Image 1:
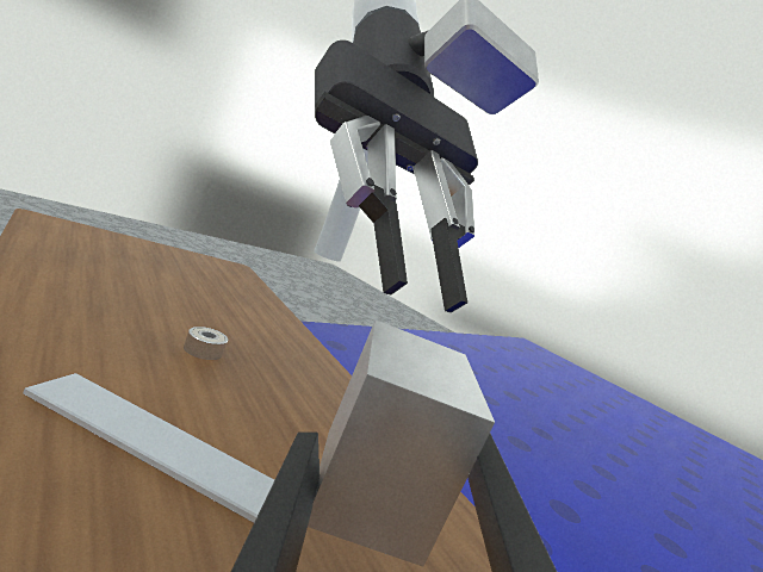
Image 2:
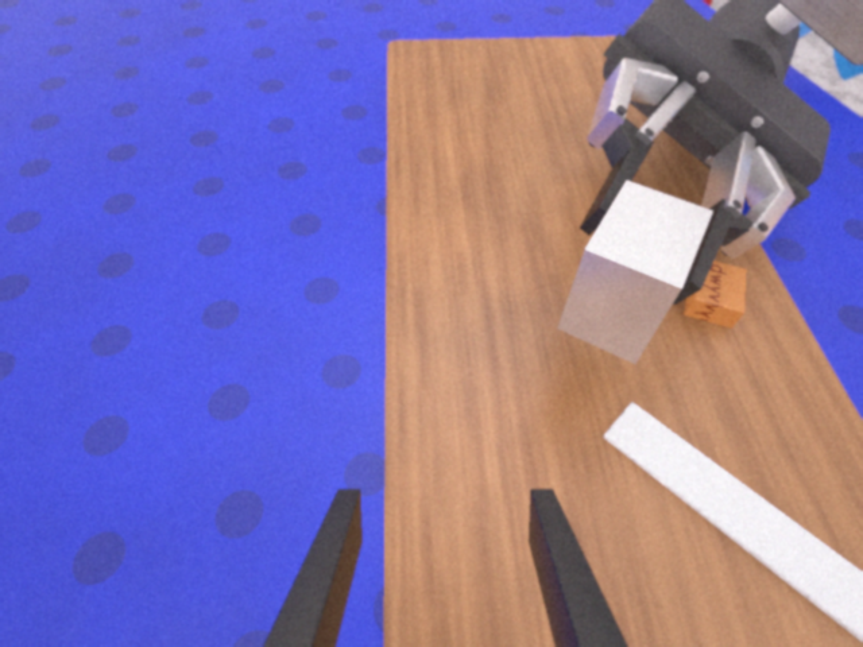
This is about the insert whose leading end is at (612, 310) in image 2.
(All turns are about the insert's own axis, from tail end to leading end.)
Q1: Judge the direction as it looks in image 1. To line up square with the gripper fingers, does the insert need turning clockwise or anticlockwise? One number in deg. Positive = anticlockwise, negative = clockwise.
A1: 22

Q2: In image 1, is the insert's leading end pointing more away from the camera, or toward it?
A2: away

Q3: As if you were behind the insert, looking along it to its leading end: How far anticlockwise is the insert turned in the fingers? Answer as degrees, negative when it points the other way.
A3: -22

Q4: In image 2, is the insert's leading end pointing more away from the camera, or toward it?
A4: toward
